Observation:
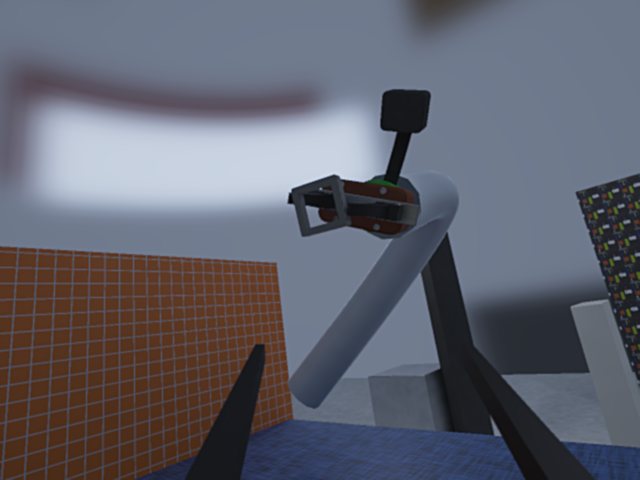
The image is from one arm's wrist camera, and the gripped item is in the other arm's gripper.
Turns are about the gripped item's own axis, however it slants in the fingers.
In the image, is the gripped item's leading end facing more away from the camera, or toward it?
Toward
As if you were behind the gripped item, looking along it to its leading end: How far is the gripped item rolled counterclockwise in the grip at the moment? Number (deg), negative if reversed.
-25
